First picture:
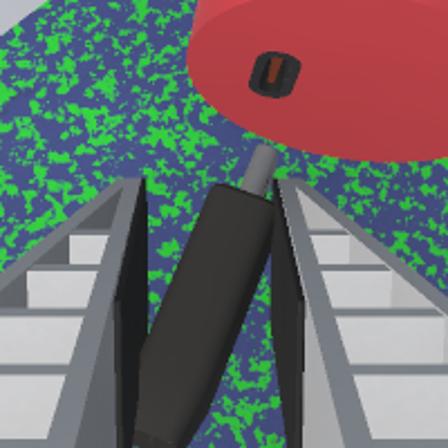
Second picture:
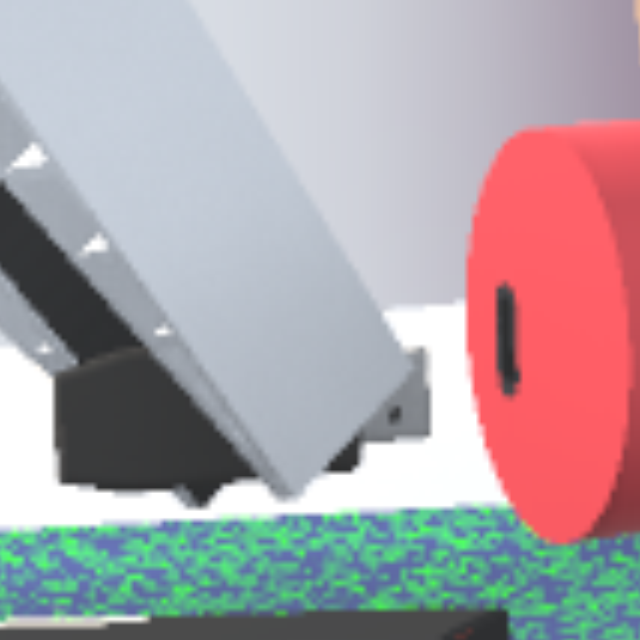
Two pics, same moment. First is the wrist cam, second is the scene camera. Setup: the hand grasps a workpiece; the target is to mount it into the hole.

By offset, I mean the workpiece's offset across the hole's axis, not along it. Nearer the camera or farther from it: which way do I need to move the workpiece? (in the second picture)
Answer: Farther from it.
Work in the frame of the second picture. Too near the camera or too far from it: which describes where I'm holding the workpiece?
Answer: Too near the camera.
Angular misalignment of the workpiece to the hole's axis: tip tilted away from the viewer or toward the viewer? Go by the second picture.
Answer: toward
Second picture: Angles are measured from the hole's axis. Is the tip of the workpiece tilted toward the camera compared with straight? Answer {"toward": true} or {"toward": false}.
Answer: {"toward": true}
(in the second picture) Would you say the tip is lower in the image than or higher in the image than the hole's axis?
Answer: lower
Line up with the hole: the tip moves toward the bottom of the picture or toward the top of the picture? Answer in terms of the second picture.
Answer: up
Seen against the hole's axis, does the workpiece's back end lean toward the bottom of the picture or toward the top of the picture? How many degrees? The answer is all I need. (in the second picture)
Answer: up, 1°
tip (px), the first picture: [266, 159]
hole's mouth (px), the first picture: [274, 75]
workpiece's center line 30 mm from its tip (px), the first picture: [164, 409]
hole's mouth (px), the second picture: [507, 340]
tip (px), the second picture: [427, 392]
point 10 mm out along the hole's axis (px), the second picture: [407, 351]
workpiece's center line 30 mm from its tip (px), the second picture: [99, 423]
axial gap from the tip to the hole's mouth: 8.6 mm
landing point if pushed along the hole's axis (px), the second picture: [513, 382]
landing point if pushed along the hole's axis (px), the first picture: [277, 92]
